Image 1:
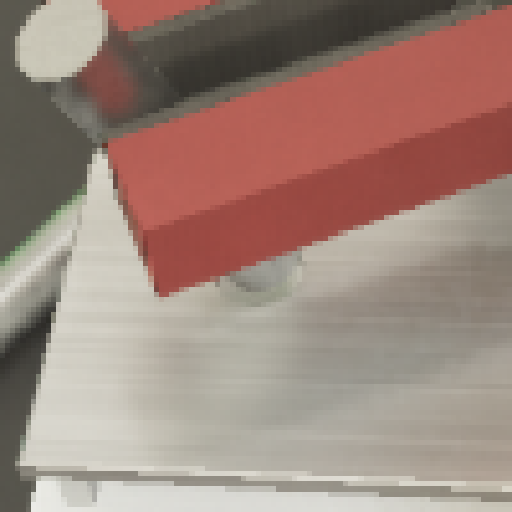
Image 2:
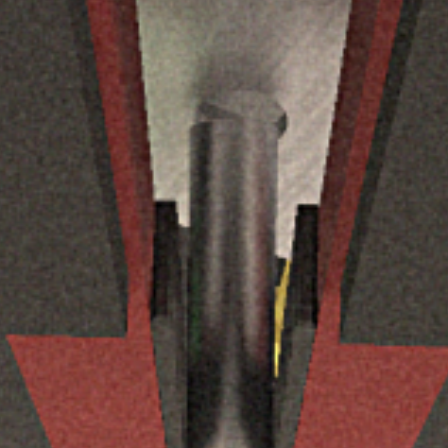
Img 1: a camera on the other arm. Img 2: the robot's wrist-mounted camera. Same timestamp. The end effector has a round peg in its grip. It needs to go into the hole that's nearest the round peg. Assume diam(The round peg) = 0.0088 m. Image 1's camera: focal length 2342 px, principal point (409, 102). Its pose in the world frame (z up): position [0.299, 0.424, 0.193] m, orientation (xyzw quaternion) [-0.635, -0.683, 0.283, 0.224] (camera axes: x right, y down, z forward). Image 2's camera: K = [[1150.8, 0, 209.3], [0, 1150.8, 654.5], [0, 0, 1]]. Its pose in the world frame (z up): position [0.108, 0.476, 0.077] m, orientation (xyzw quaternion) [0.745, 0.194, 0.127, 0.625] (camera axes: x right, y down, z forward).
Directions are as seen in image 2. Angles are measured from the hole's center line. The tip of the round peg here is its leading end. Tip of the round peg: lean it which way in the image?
Right
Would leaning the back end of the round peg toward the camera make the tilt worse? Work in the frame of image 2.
No
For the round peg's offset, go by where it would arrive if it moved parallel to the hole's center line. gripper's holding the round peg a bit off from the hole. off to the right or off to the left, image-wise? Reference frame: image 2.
to the left
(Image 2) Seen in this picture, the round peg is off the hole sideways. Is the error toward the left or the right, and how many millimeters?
Toward the left, 1 mm
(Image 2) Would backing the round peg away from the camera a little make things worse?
No
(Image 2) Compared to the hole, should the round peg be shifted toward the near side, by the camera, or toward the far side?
Toward the far side, 1 mm.
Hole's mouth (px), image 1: (258, 270)
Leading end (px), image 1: (262, 252)
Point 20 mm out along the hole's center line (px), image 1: (237, 141)
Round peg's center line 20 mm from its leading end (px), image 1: (176, 160)
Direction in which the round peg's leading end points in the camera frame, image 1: [0.36, 0.49, 0.79]
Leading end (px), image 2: (233, 131)
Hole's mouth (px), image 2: (240, 121)
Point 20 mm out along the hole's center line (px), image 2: (230, 308)
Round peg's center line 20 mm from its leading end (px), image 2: (231, 342)
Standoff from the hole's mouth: 0.2 cm
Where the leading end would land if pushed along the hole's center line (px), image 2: (234, 115)
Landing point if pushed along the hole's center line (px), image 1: (264, 263)
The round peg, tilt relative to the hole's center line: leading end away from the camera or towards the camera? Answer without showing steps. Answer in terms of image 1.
Away
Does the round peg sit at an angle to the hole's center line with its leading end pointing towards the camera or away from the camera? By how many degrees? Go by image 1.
7 degrees away
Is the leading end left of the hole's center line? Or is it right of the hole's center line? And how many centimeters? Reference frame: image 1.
0.1 cm right
